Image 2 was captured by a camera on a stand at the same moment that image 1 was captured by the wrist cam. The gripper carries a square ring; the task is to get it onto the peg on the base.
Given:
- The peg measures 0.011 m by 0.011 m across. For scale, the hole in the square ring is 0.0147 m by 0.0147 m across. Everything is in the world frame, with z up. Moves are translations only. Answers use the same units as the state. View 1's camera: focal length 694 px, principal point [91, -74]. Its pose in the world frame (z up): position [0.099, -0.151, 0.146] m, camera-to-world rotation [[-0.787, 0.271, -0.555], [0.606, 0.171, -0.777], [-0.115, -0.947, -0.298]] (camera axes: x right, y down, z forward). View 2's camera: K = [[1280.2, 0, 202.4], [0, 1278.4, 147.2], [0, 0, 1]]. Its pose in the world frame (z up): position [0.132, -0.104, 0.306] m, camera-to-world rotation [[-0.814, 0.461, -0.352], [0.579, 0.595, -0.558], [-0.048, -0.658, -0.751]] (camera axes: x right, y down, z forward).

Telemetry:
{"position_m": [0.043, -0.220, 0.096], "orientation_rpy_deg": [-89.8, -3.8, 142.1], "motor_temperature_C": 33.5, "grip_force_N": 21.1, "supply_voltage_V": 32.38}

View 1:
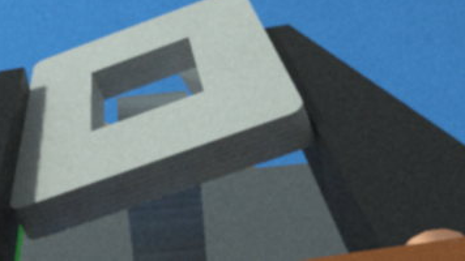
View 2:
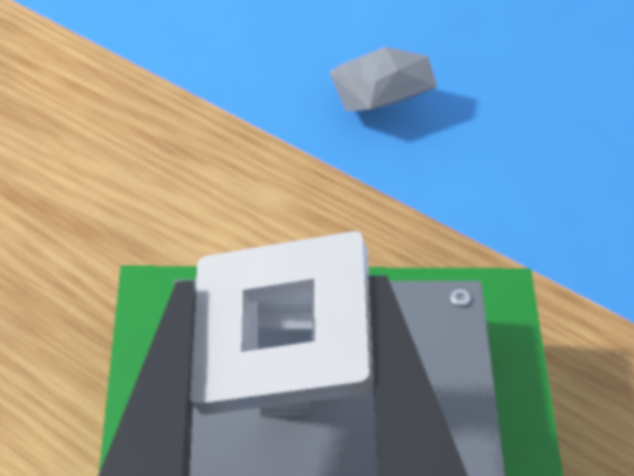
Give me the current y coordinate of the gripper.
-0.220
